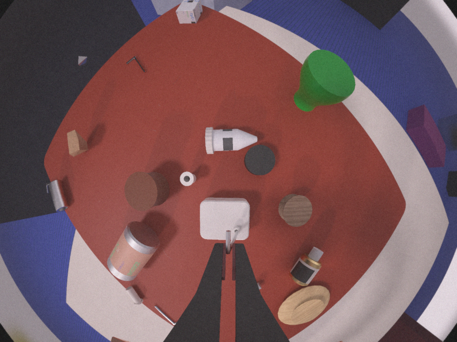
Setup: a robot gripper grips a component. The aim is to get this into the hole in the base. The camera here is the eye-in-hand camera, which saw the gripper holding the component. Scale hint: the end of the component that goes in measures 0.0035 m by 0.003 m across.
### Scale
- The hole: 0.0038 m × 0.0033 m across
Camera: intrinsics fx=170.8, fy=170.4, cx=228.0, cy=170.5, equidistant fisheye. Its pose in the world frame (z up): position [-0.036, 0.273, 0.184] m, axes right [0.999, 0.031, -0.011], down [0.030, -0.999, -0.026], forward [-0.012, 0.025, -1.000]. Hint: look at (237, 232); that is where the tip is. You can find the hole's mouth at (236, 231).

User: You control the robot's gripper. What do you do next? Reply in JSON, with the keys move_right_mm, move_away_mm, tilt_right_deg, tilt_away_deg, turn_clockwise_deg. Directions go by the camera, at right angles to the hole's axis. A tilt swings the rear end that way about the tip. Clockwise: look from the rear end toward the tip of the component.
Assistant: {"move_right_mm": -0.9, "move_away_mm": -0.1, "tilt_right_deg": 11, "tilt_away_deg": 2, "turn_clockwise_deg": 0}
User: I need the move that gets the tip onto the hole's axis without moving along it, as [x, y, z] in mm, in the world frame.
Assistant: [-0.9, -0.1, 0.0]
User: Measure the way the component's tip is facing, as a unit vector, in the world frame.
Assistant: [0.19, 0.00, -0.98]
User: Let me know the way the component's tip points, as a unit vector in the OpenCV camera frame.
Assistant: [0.20, 0.03, 0.98]
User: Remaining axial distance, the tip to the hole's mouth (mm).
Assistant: Can't tell exactly from this far: probably 0 to 16 mm. A closer look would help.
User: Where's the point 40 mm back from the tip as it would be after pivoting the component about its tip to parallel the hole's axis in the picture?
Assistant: (239, 249)
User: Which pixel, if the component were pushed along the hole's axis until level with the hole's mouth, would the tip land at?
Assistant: (237, 231)
